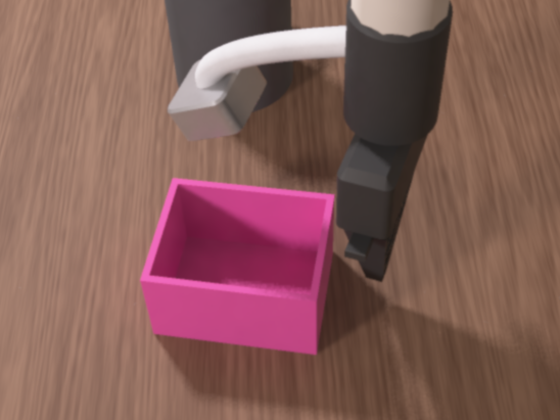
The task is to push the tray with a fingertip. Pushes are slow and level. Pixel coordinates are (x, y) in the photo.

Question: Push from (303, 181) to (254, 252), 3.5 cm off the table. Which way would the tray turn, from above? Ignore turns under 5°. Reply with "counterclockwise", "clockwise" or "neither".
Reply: clockwise
